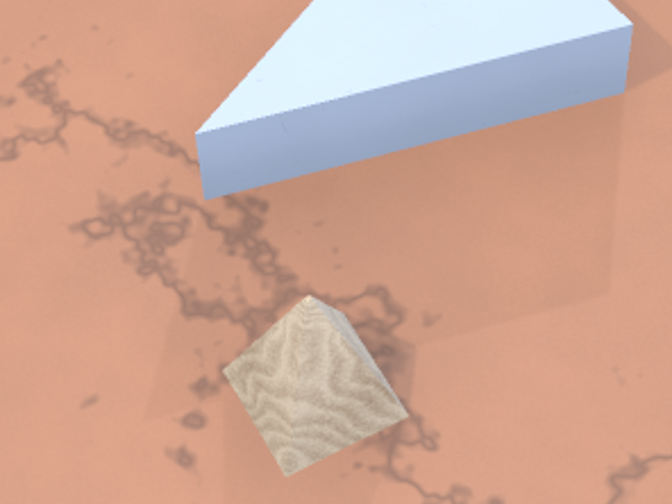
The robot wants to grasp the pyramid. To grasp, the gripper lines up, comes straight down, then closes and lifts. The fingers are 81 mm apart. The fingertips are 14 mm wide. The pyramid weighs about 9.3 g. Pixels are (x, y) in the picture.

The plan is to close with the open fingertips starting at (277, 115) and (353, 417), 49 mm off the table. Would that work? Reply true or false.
false
